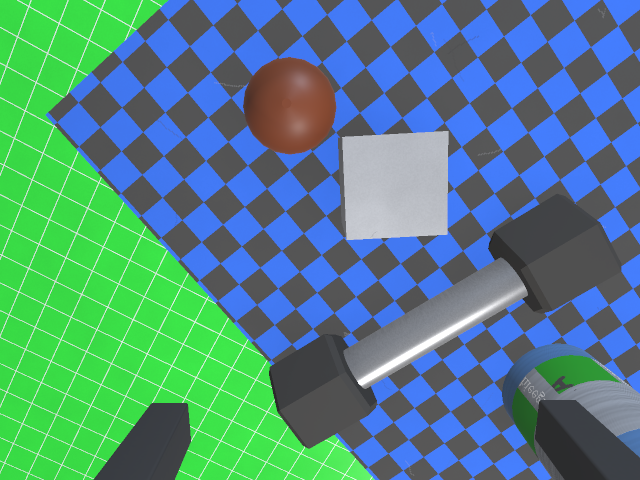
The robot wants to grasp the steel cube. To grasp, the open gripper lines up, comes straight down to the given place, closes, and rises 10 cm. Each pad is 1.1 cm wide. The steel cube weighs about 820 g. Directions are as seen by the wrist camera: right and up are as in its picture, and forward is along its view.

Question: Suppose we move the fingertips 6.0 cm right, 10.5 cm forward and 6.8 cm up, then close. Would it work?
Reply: No

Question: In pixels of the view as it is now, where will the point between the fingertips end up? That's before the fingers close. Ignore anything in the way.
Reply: [467, 187]

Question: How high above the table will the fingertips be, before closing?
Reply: 3.9 cm

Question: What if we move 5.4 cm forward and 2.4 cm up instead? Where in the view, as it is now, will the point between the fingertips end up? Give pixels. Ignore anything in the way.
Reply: [348, 293]

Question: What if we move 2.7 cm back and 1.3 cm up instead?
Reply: [378, 411]
